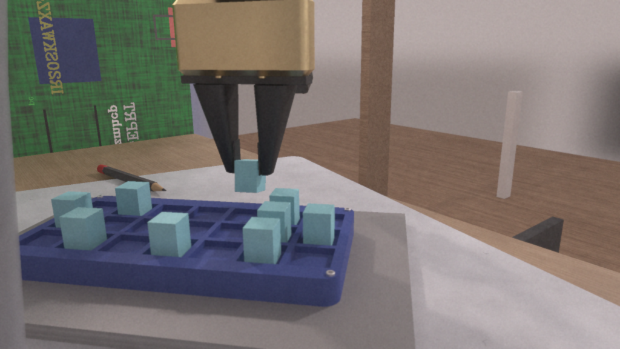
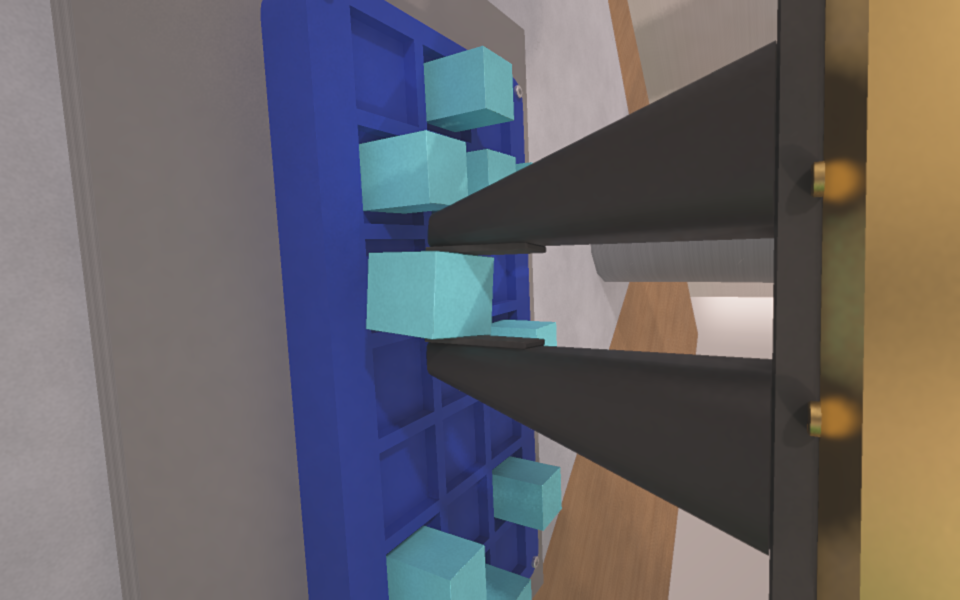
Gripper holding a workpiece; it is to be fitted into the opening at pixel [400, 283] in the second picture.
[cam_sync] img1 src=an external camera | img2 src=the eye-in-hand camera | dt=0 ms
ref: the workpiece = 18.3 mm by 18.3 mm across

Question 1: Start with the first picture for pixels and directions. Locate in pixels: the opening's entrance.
[245, 215]
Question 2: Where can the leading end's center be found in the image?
[250, 191]
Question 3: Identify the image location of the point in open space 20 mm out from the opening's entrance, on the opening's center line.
[244, 190]
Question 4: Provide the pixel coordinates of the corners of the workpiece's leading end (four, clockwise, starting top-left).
[234, 192], [244, 189], [265, 190], [256, 193]
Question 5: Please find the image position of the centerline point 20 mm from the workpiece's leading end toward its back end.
[250, 165]
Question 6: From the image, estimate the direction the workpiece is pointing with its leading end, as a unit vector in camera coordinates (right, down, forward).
[-0.01, 1.00, 0.09]
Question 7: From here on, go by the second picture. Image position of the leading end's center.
[397, 291]
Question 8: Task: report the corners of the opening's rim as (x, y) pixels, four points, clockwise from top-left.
[365, 238], [425, 238], [429, 320], [371, 333]
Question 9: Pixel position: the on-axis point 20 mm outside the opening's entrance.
[454, 282]
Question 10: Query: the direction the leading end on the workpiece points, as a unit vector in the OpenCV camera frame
[-0.74, -0.05, 0.67]
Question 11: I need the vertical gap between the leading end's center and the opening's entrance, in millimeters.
13.7 mm
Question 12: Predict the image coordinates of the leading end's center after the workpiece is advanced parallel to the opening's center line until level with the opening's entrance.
[359, 291]
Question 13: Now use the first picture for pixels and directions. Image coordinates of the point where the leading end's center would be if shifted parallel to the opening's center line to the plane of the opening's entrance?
[251, 207]
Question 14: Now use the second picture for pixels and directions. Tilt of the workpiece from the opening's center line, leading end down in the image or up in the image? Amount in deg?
up, 1.8 degrees
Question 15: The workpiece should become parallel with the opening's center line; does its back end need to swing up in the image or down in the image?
up
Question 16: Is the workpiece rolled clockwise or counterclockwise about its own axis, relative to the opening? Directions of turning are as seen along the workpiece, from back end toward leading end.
clockwise
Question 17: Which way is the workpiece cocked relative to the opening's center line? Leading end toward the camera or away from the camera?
away
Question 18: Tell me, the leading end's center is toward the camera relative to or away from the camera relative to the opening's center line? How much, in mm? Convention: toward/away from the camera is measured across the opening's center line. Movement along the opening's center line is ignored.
toward, 16.5 mm
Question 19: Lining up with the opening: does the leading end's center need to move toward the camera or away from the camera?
away
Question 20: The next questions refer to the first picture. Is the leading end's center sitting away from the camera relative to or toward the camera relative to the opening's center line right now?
away
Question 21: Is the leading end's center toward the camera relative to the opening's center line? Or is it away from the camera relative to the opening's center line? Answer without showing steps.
away
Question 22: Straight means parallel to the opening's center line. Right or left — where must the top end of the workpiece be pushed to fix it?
It must be pushed to the left.
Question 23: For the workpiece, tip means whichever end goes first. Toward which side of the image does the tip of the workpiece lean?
Left
